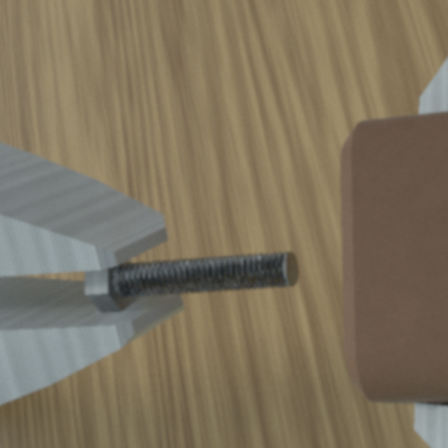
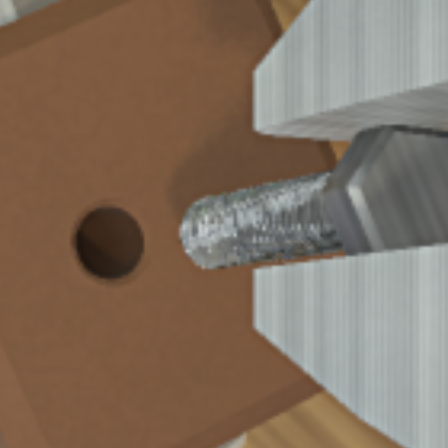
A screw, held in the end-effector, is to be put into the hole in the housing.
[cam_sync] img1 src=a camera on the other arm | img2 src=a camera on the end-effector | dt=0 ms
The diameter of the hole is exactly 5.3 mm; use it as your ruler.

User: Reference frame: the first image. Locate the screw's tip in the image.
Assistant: (292, 268)

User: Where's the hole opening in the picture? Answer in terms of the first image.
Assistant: (369, 270)

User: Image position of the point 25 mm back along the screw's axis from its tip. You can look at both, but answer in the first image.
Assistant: (127, 280)

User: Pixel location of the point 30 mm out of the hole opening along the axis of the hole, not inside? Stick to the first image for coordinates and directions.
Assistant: (160, 284)

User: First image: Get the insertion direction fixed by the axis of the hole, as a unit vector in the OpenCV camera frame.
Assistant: [0.96, -0.04, -0.28]

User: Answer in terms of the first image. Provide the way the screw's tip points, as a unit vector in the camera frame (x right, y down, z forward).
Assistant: [0.96, -0.04, -0.28]

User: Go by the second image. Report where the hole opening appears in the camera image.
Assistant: (112, 242)

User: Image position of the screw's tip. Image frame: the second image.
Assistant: (211, 233)

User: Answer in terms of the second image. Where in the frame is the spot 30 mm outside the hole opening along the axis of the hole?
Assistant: (289, 208)

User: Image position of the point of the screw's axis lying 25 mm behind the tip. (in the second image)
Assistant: (382, 202)

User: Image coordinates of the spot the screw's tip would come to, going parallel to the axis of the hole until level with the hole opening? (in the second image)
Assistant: (148, 244)

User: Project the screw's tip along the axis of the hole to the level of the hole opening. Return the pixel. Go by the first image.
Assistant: (374, 263)

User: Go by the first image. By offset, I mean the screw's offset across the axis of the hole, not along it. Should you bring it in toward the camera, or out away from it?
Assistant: In toward the camera

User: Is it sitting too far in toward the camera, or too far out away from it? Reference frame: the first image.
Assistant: Too far out away from it

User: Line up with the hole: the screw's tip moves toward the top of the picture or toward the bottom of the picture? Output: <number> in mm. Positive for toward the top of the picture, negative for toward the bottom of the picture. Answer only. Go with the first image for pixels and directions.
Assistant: -0.9

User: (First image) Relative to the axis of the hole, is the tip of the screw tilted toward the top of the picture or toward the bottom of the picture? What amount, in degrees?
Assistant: 0 degrees
